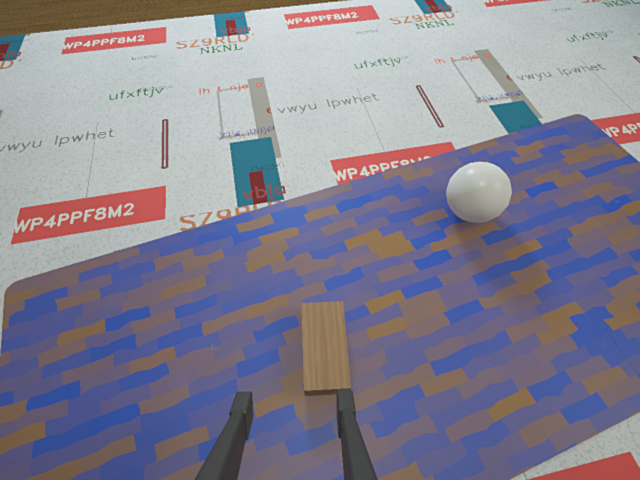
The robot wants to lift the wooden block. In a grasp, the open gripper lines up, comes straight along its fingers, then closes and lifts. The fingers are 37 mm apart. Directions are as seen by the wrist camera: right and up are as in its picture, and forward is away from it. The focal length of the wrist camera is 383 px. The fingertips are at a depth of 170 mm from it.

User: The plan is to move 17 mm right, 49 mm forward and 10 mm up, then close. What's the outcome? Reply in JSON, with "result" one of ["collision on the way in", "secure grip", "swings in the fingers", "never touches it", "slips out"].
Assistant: {"result": "secure grip"}

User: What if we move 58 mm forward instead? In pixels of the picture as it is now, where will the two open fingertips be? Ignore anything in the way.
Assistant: (270, 362) and (332, 361)

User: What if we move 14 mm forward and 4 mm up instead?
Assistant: (258, 383) and (335, 382)

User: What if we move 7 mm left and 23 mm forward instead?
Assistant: (248, 384) and (321, 383)

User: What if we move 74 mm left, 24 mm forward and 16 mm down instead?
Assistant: (115, 416) and (189, 415)

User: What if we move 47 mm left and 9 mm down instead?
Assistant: (147, 425) and (231, 424)

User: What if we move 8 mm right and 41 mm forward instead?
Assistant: (280, 372) and (347, 371)
